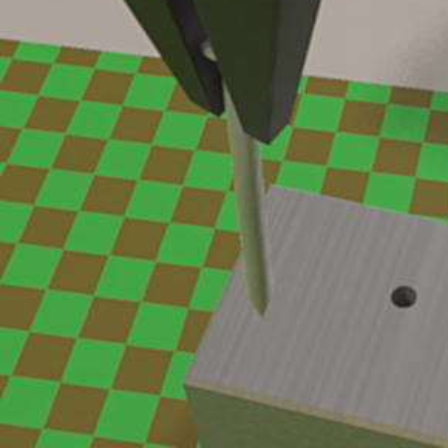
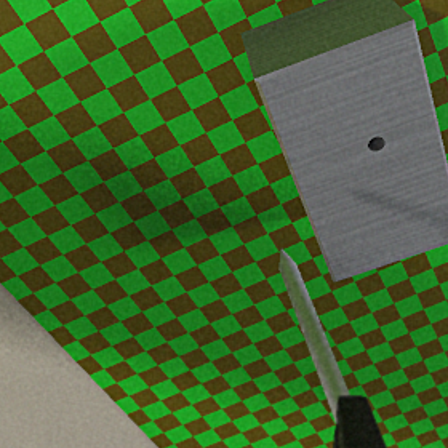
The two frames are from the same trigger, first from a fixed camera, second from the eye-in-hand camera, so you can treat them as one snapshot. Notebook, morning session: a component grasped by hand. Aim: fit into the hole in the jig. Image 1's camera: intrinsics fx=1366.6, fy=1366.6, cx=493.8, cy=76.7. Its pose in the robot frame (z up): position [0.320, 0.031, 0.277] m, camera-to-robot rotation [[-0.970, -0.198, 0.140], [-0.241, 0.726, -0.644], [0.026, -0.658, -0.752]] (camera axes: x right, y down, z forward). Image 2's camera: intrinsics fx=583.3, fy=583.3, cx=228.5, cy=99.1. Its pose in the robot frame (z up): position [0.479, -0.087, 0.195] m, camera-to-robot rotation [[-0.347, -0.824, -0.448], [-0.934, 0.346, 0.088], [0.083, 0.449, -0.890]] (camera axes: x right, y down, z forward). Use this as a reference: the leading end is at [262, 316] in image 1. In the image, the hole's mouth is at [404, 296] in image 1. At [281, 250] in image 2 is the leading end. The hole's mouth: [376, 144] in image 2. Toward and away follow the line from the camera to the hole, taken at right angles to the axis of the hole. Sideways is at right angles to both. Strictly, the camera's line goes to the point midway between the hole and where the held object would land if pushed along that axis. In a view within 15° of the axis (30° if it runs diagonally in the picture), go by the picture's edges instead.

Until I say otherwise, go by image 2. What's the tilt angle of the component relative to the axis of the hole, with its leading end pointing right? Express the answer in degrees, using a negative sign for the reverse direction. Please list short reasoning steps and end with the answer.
Leading end at [281, 250]
30 mm back along its center line: [319, 347]
If it were straight, that would be at [305, 352]
The difference has a component of 14.0 px right
At about 4.97 px/mm, that's 14.0 / 4.97 = 2.8 mm
Its back end leans asin(2.8 / 30) = 5° that way, so its leading end points left
Answer: -5
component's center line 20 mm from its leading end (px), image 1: [254, 236]
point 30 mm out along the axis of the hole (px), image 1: [400, 209]
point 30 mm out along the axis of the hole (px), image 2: [410, 201]
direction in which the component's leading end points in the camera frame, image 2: [-0.17, -0.42, 0.89]
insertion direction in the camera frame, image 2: [-0.08, -0.45, 0.89]
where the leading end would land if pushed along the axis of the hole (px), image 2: [257, 152]
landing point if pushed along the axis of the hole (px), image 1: [287, 443]
